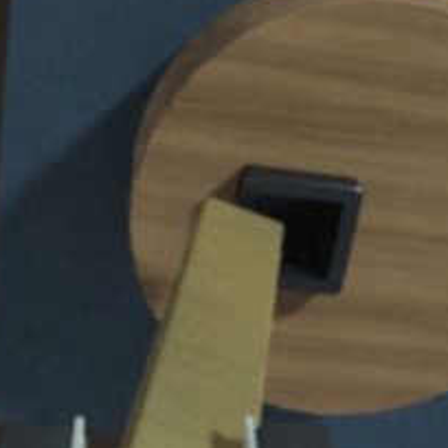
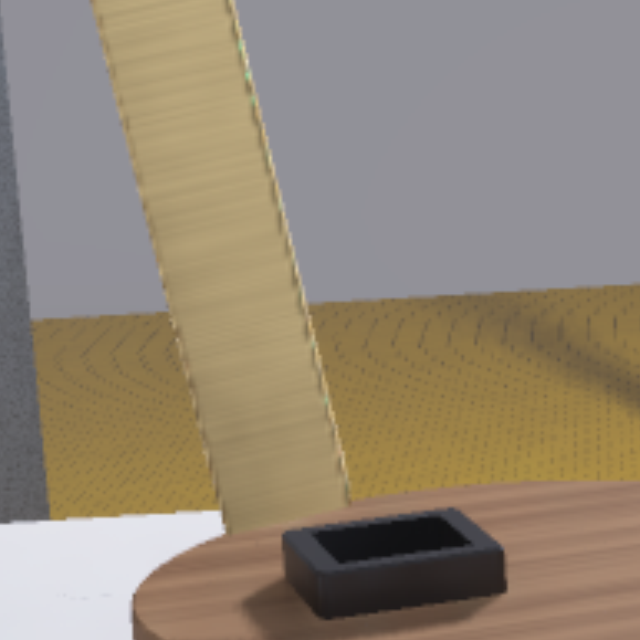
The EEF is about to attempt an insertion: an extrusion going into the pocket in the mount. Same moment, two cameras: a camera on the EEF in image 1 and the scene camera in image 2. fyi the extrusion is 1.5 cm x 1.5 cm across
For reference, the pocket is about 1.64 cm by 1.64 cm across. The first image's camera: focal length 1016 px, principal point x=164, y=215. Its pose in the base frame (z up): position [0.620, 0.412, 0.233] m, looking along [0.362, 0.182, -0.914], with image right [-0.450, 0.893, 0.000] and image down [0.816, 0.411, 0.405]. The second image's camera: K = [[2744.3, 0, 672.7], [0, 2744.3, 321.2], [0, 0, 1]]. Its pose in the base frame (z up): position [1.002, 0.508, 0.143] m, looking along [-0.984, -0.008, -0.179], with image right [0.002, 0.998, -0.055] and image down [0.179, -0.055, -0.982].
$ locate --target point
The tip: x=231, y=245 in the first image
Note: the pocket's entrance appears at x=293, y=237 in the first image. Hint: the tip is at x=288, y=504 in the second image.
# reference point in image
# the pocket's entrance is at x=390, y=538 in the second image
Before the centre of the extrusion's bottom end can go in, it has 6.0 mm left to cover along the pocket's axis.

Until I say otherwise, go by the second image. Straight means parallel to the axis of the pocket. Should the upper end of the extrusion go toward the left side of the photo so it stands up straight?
No
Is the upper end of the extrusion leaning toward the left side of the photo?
Yes
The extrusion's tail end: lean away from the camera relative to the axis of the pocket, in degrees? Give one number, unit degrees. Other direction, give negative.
-1.8
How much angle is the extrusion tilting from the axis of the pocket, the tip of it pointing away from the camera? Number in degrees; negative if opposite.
+1.8
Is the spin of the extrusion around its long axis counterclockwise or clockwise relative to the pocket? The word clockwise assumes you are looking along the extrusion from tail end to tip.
clockwise
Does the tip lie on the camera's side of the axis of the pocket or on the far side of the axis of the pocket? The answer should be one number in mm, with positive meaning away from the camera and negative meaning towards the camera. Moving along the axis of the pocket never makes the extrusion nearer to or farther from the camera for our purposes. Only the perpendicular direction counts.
-2.7
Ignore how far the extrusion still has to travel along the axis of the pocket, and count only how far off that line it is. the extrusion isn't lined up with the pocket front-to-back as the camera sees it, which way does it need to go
back, away from the camera
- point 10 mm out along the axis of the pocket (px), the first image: x=299, y=261
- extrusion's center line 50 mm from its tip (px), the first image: x=196, y=394
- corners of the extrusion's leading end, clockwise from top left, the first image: x=206, y=195, x=284, y=224, x=255, y=293, x=179, y=265
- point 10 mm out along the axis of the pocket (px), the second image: x=384, y=457
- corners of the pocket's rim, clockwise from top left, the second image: x=309, y=532, x=439, y=514, x=474, y=544, x=338, y=564
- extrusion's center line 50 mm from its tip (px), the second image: x=186, y=94
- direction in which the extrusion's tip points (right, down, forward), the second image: [0.20, 0.95, 0.23]
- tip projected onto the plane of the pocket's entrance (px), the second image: x=292, y=553
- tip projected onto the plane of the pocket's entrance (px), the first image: x=229, y=231
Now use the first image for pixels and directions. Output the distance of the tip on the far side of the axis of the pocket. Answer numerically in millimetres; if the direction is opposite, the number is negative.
-3.9
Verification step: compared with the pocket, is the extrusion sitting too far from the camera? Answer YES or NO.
NO
